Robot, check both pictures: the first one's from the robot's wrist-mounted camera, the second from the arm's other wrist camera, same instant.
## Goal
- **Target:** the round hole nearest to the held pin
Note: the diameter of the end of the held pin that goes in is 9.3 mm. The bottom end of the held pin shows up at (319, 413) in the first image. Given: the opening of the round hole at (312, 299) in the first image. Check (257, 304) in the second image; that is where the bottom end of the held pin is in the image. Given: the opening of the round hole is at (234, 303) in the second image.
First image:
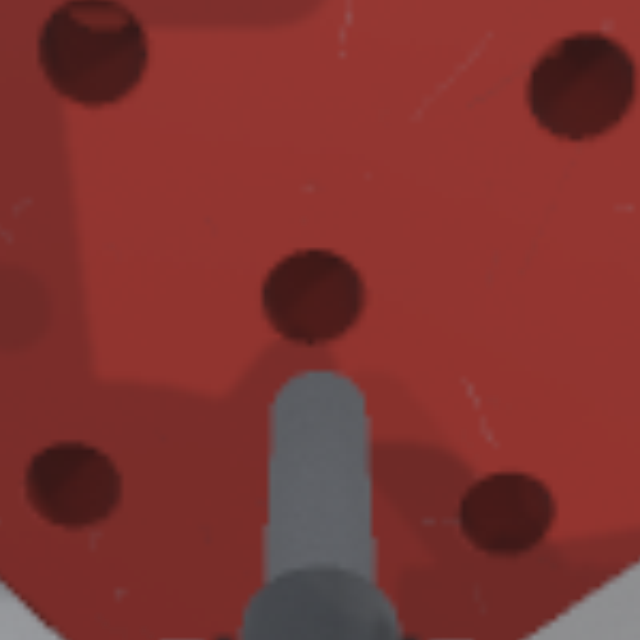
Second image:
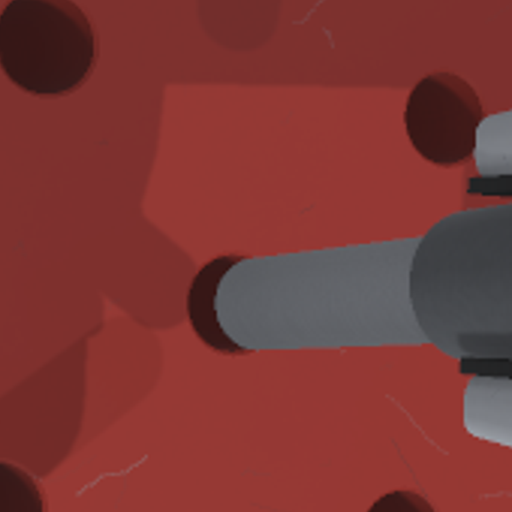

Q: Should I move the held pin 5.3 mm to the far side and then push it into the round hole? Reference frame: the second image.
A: No. Tilt the held pin's rear end 3° toward the bottom of the picture, pivoting on its leading end. Then make that move, and slide it straight in.
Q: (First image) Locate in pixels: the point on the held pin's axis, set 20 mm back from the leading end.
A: (319, 510)
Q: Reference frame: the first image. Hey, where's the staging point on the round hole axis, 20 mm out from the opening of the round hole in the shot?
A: (324, 379)
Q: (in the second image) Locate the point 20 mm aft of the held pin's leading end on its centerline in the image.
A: (353, 296)
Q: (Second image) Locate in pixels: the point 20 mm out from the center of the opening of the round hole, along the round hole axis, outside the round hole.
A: (319, 307)
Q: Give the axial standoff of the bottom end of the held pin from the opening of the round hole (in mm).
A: 16.6
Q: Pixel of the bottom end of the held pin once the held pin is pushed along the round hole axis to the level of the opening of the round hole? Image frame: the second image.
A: (190, 300)
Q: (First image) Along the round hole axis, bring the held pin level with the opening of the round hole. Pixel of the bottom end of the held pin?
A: (310, 345)
